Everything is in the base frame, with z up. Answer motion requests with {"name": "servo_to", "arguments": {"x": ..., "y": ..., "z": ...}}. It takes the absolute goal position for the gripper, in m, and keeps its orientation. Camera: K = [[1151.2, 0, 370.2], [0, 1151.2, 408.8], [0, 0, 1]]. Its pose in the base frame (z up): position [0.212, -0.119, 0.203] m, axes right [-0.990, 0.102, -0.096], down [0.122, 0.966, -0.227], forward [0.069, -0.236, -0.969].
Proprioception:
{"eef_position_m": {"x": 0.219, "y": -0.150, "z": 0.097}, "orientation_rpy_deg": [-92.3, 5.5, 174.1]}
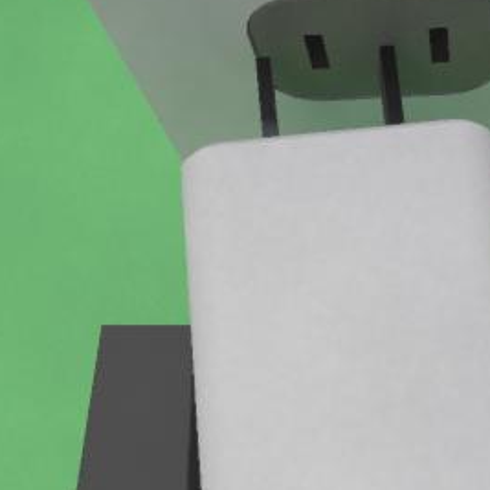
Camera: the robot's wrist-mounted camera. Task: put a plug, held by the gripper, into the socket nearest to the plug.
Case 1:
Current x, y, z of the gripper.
{"x": 0.219, "y": -0.150, "z": 0.097}
